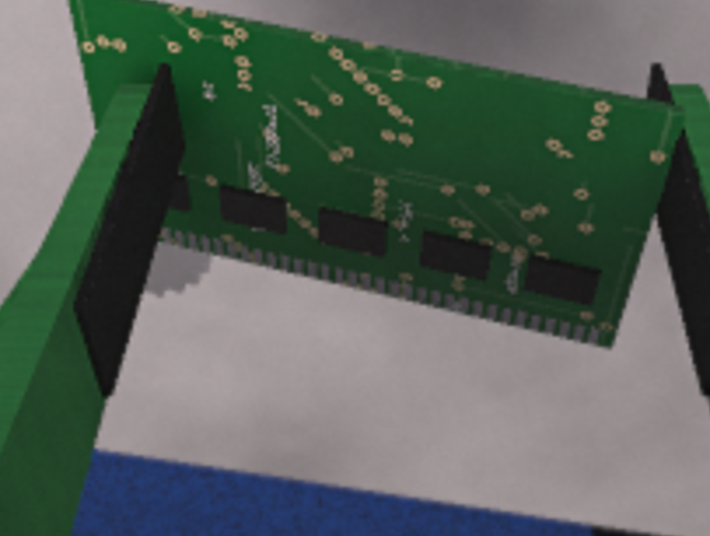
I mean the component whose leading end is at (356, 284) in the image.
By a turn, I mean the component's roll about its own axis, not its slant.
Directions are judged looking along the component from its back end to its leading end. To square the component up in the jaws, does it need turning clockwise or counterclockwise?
counterclockwise
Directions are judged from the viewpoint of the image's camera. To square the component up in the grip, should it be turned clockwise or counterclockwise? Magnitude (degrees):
13 deg counterclockwise
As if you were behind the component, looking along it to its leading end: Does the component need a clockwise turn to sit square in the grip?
no
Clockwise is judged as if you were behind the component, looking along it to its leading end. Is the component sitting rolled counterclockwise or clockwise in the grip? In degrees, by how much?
13 deg clockwise
